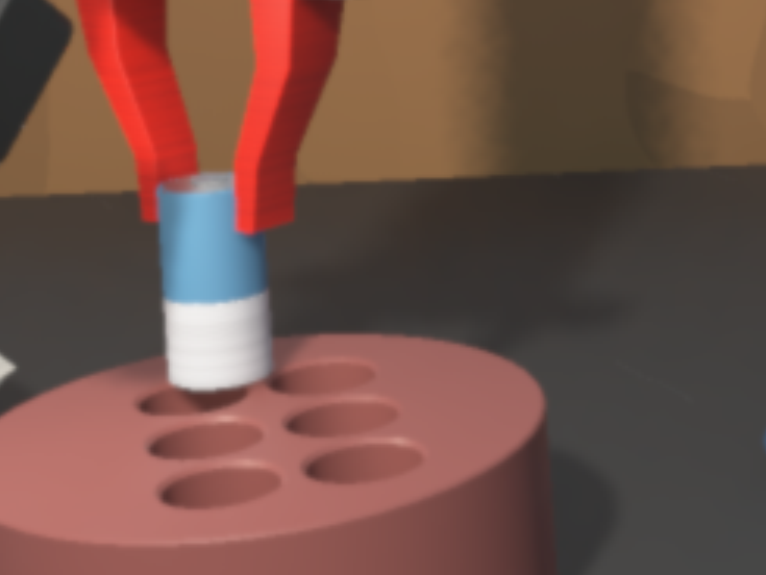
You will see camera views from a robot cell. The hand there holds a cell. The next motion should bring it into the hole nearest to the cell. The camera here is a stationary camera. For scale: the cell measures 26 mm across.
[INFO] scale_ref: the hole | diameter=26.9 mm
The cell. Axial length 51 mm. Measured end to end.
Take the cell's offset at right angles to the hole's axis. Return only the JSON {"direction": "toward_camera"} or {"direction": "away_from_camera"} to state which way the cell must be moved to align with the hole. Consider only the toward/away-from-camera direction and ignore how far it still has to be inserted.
{"direction": "toward_camera"}
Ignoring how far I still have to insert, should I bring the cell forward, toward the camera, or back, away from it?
I should bring it forward.
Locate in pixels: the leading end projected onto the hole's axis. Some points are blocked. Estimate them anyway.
(192, 389)
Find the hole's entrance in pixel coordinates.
(192, 395)
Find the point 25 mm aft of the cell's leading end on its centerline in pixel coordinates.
(215, 279)
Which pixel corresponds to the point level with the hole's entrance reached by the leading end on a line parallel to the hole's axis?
(222, 381)
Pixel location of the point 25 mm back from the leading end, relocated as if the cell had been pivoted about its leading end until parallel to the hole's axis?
(213, 280)
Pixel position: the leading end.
(221, 374)
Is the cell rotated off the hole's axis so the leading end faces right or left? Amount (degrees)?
1 degree left
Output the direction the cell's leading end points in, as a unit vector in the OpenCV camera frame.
[0.04, 0.99, 0.10]
